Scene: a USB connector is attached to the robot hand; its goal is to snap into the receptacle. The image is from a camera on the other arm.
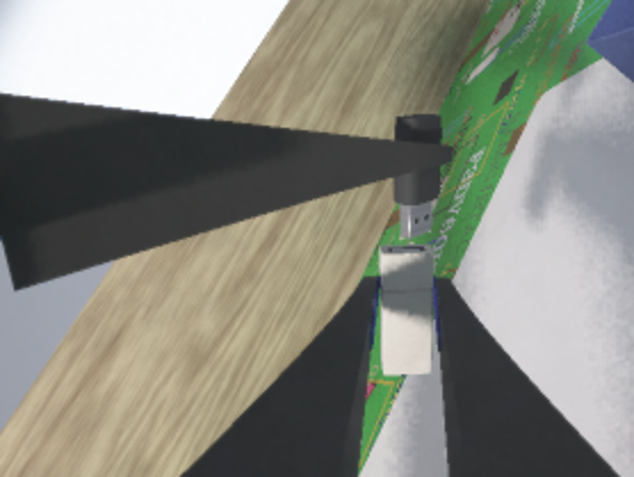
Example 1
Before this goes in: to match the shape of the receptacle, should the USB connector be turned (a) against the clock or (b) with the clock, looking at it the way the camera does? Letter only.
b
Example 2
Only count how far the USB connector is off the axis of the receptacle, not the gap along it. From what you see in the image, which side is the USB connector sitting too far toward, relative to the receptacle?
The right
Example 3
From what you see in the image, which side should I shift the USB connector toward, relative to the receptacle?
The left
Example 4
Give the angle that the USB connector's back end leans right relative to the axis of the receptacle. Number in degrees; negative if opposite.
1
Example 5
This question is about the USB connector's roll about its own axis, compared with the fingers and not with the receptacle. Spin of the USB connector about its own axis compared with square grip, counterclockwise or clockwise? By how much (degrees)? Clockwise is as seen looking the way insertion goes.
Can't tell exactly from this view: somewhere between 10° clockwise and 21° counterclockwise. A closer look or another angle would help.
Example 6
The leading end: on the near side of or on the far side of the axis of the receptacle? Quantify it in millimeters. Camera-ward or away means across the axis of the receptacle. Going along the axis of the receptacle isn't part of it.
Hard to tell from this view: probably between 4.0 mm to the near side and 7.0 mm to the far side. A closer look or another angle would help.
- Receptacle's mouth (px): (406, 249)
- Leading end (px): (416, 233)
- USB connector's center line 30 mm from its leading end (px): (418, 145)
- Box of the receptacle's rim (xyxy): [387, 246, 425, 252]
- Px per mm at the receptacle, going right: 2.9
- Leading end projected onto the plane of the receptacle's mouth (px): (415, 247)
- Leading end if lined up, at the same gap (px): (406, 234)
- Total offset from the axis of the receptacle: 3.6 mm
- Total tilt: 3°
